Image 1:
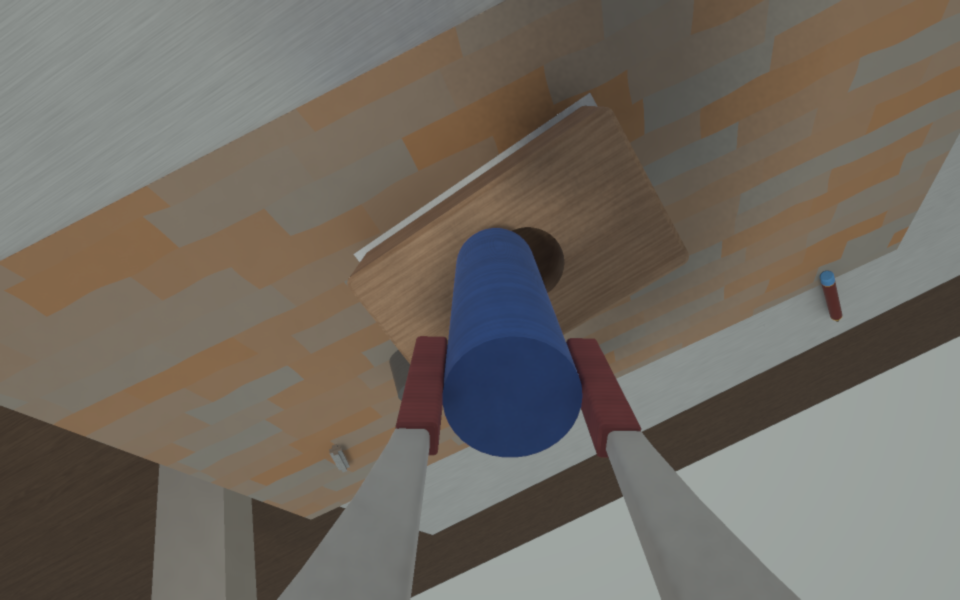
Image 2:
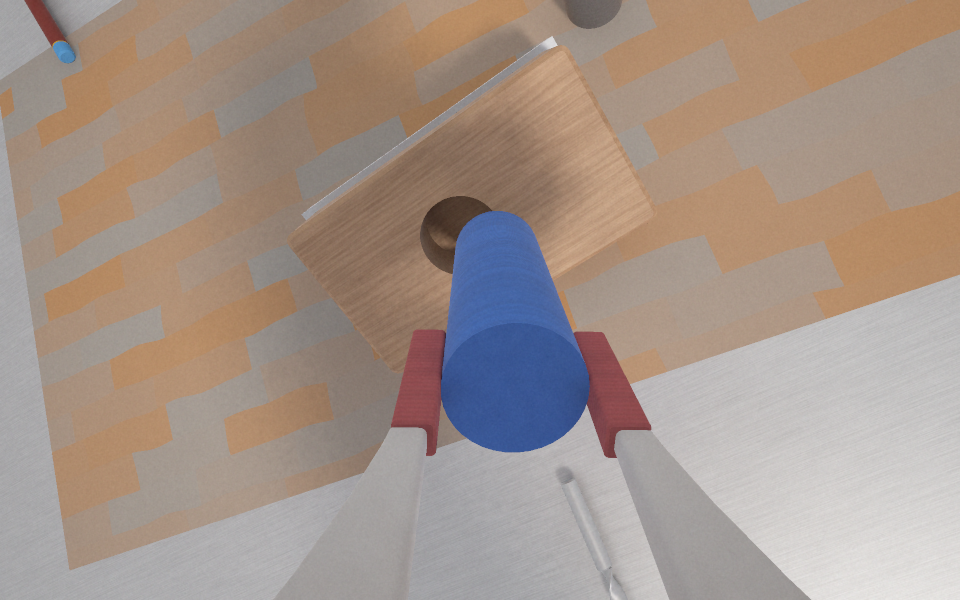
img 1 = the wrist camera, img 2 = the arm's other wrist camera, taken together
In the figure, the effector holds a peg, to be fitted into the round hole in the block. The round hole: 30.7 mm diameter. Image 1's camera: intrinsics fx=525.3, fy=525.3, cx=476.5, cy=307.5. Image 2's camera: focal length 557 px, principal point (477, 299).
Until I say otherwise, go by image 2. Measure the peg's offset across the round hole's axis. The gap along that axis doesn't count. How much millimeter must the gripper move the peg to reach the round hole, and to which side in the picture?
13.0 mm to the left

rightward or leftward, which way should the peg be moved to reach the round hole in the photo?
leftward

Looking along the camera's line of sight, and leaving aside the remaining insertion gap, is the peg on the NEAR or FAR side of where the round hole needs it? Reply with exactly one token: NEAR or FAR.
FAR
